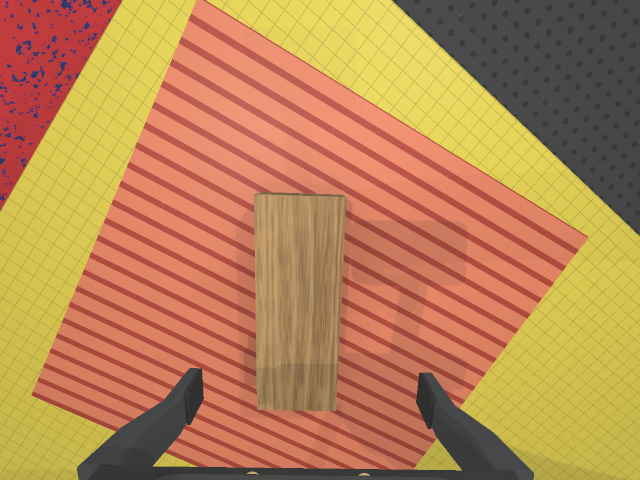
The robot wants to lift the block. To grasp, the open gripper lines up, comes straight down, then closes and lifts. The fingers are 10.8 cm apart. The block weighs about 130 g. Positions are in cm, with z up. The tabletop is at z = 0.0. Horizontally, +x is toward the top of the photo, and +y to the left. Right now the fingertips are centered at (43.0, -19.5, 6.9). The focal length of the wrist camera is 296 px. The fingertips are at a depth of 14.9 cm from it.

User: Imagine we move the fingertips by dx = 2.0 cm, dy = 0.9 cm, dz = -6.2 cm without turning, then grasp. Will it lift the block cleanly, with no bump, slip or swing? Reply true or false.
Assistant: true

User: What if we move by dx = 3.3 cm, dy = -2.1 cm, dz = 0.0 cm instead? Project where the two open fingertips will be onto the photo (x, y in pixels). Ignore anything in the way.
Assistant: (241, 322) and (464, 327)

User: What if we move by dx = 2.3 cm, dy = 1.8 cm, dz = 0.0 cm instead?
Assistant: (162, 342) and (384, 346)

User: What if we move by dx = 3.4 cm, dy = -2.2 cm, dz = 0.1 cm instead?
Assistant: (243, 322) and (469, 327)

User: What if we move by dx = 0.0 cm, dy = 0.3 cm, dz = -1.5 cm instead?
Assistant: (207, 365) and (403, 369)
